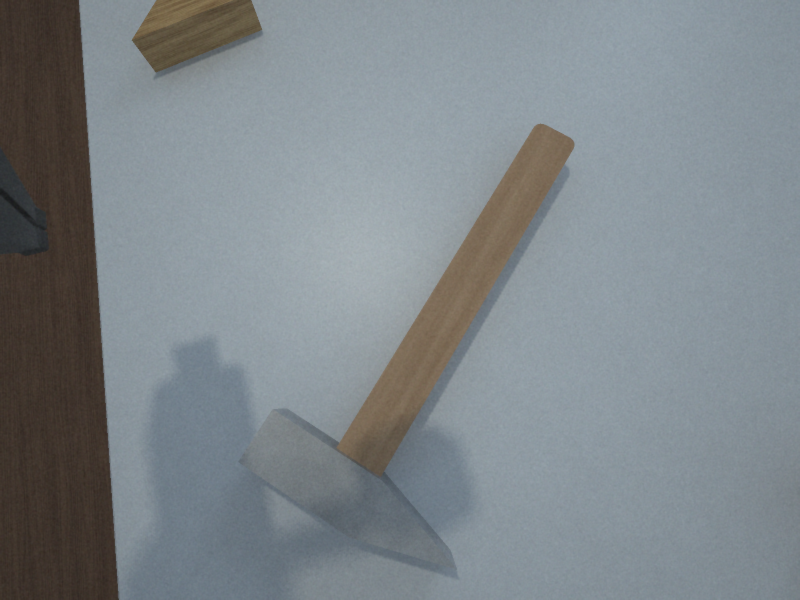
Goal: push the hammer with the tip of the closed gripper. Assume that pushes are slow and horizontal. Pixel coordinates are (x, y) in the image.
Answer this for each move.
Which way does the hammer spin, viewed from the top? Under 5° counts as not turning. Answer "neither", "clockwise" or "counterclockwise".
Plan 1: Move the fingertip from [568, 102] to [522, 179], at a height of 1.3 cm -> neither
